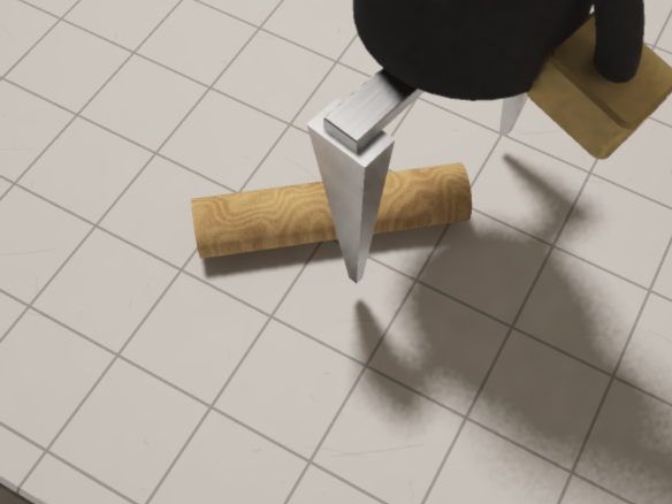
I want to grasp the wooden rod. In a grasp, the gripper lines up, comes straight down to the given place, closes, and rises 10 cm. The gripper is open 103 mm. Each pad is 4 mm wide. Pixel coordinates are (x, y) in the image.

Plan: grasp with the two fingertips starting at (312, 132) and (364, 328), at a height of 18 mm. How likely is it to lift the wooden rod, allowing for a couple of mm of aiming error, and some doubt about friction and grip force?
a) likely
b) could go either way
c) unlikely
b
